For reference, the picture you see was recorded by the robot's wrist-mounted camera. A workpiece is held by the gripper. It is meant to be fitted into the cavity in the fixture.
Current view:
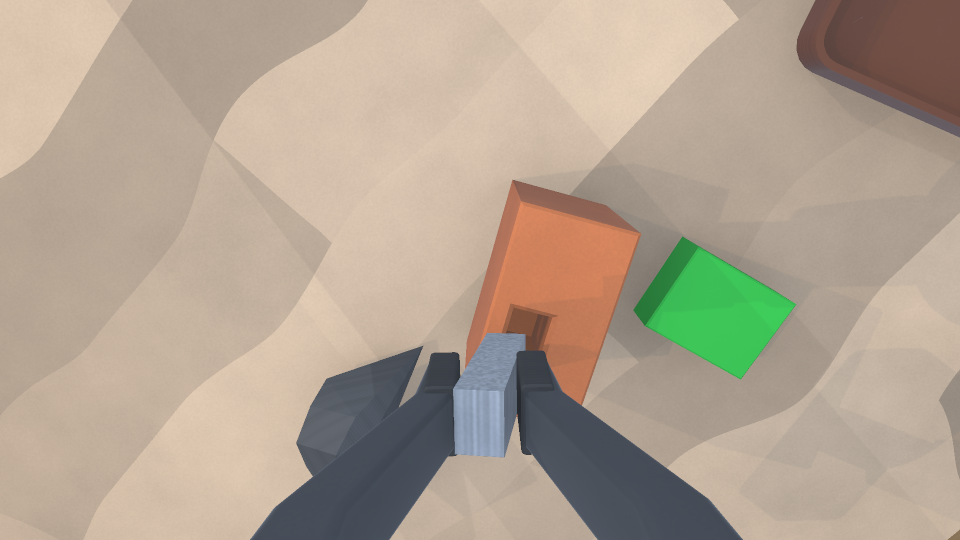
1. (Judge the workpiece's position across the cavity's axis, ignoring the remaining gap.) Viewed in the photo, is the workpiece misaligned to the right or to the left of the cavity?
Left
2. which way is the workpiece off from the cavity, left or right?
left
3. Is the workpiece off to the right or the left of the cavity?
It's off to the left.
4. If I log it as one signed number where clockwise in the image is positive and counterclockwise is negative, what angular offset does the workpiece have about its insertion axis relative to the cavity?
-16.5°
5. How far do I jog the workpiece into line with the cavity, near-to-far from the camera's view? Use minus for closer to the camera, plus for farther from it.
-2.0 mm
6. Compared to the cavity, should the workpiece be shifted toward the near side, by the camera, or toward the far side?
Toward the near side, 2.0 mm.
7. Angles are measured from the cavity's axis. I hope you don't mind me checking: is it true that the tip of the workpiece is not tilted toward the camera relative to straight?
Yes
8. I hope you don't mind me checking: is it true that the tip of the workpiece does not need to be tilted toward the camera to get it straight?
No
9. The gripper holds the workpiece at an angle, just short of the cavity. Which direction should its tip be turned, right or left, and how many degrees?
Left, 8.7 degrees
